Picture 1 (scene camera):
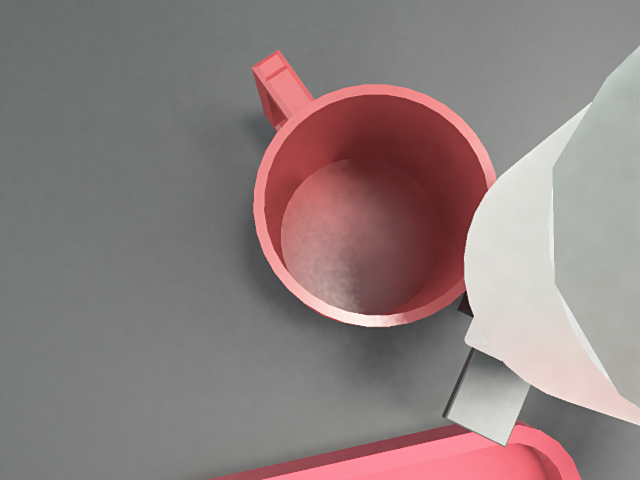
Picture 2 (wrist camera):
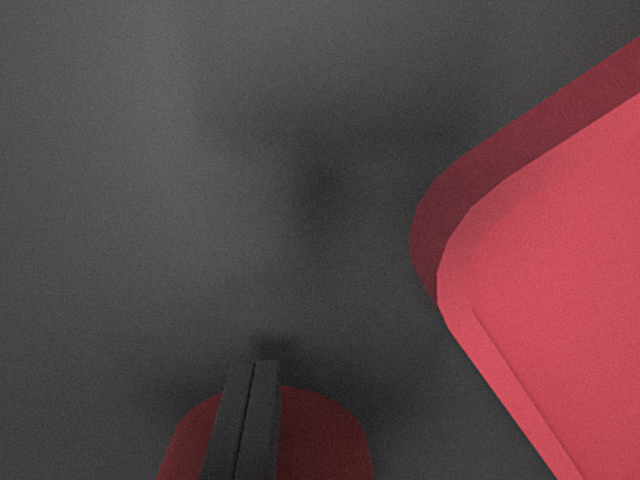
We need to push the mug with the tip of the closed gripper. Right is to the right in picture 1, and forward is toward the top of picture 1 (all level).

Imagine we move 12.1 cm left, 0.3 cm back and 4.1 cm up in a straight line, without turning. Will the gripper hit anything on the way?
Yes.
